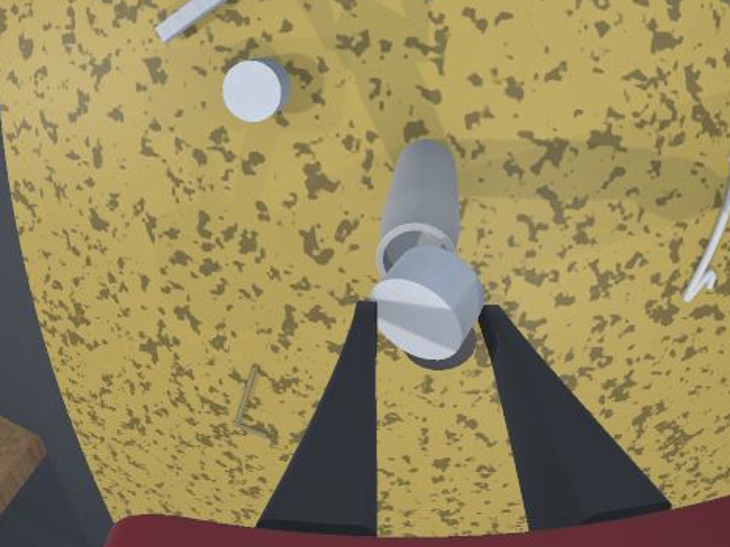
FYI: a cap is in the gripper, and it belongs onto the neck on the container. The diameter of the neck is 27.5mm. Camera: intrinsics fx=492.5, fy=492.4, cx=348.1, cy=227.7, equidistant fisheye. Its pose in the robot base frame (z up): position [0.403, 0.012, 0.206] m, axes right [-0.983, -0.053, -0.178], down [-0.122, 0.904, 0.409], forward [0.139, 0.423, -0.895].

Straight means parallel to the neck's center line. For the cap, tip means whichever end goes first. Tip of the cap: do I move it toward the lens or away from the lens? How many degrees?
Away from the lens, 12°
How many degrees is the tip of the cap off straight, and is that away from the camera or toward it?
12°, toward the camera
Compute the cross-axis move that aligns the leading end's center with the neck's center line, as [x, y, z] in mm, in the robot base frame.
[8.7, -4.4, 0.0]
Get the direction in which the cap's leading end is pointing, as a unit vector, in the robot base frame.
[-0.39, -0.22, -0.89]
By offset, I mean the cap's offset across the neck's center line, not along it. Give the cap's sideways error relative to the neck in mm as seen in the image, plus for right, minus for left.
+8.4 mm
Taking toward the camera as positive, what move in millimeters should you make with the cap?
4.9 mm
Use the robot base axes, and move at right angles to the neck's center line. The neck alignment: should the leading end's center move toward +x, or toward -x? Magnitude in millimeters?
8.7 mm +x
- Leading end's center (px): (439, 286)
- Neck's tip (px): (416, 261)
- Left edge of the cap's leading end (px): (397, 270)
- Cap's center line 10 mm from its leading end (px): (425, 305)
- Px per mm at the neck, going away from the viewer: 2.6
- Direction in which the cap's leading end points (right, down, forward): [0.55, -0.51, 0.66]
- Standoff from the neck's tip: 7.1 mm
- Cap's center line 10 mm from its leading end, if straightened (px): (439, 302)
